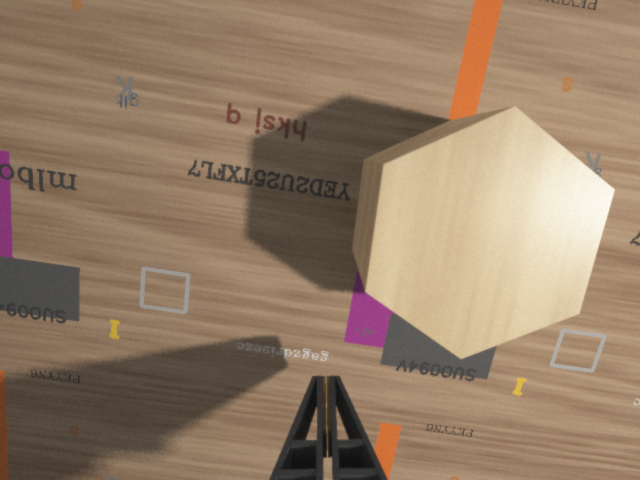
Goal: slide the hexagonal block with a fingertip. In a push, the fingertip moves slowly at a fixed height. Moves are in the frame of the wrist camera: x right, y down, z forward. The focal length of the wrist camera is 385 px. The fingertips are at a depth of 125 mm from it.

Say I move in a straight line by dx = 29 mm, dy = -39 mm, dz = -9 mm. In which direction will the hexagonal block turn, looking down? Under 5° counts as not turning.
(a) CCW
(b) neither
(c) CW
b

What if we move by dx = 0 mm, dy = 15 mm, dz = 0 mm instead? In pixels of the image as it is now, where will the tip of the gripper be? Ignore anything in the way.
[326, 434]

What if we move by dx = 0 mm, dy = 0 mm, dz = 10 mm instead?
[325, 378]

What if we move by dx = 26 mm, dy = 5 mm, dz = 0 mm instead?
[404, 405]

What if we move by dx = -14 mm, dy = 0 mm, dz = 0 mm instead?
[284, 389]

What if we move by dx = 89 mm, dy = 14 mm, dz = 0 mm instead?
[598, 432]
